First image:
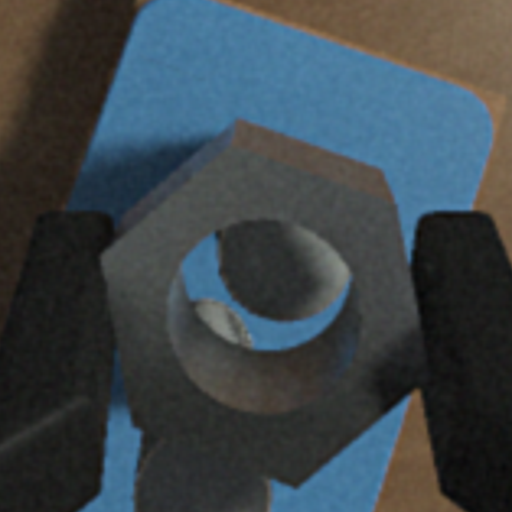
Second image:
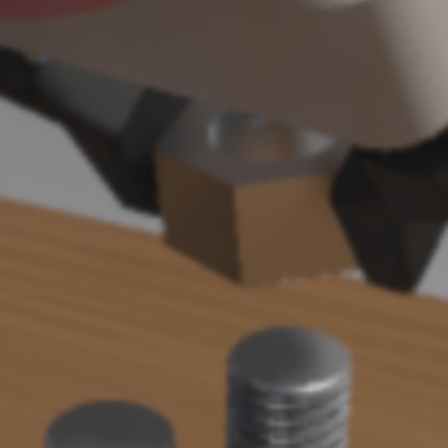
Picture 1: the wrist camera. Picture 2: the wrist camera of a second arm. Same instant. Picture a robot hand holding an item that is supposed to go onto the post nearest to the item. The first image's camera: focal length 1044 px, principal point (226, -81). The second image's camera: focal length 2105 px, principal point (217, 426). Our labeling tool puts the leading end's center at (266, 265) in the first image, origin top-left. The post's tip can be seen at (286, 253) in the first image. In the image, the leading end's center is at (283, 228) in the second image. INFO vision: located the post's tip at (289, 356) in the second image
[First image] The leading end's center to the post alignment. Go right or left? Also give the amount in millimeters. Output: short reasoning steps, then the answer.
Leading end at (266, 265), post at (286, 253)
Gap along the axis ≈ 19.9 mm
Pushed straight on, it lands at (258, 230)
Its miss has a component of 28.0 px left
Scale that way ≈ 7.09 px/mm
Offset = 28.0 / 7.09 = 3.9 mm
=> Right, 3.9 mm

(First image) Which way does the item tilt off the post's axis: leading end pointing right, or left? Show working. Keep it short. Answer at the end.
Leading end at (266, 265)
10 mm back along its center line: (264, 293)
If it were straight, that would be at (271, 288)
The difference has a component of 6.8 px left
At about 8.88 px/mm, that's 6.8 / 8.88 = 0.8 mm
Its tail end leans asin(0.8 / 10) = 5° that way, so its leading end points right
=> Right

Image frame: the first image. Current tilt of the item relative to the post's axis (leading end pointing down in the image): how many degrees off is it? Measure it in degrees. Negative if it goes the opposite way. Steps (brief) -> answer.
Leading end at (266, 265)
10 mm back along its center line: (264, 293)
If it were straight, that would be at (271, 288)
The difference has a component of 5.8 px down in the image
At about 9.07 px/mm, that's 5.8 / 9.07 = 0.6 mm
Its tail end leans asin(0.6 / 10) = 3° that way, so its leading end points up in the image
=> -3

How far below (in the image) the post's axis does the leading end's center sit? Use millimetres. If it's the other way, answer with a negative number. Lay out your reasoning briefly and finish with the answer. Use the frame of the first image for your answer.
Leading end at (266, 265), post at (286, 253)
Gap along the axis ≈ 19.9 mm
Pushed straight on, it lands at (258, 230)
Its miss has a component of 23.4 px up in the image
Scale that way ≈ 7.21 px/mm
Offset = 23.4 / 7.21 = 3.2 mm
=> -3.2
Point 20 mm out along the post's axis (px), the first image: (298, 292)
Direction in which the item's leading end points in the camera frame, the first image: [0.06, 0.02, 1.00]
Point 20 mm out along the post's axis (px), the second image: (295, 243)
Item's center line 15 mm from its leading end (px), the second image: (277, 141)
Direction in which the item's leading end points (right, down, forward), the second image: [0.08, 0.82, 0.56]
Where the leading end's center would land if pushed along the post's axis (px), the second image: (278, 339)
